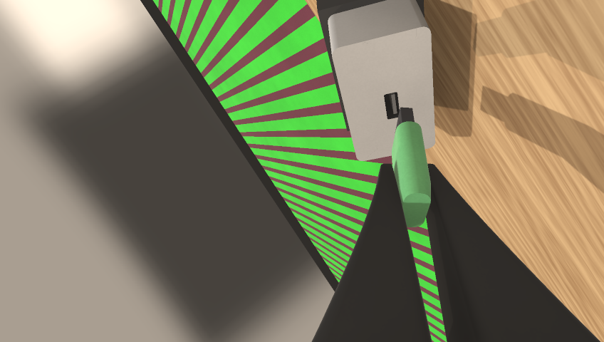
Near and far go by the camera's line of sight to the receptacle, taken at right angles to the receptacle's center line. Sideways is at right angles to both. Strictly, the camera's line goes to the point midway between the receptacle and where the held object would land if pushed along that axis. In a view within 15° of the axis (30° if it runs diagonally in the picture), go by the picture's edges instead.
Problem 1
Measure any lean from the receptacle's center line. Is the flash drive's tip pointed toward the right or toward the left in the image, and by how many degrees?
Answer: Toward the right, 5°

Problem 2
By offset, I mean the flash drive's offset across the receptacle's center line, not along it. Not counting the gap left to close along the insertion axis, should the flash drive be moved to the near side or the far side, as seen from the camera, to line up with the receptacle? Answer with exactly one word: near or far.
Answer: near

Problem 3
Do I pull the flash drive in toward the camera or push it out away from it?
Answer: Pull it in toward the camera, 1.1 mm.

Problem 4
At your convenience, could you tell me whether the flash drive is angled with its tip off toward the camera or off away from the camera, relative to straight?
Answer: Away

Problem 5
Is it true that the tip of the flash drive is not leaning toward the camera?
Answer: Yes

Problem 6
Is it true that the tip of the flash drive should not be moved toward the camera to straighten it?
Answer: No

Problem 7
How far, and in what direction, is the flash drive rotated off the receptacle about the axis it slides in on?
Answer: 15 degrees clockwise

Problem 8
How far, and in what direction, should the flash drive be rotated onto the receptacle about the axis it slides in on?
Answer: 15 degrees counterclockwise

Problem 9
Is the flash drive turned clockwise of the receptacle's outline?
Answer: Yes.

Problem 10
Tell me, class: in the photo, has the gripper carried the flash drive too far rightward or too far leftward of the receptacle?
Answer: It has carried it too far rightward.

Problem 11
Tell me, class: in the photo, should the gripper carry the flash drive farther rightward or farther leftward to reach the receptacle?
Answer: It should carry it farther leftward.

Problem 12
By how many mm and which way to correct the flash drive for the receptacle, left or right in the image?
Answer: 2.6 mm left
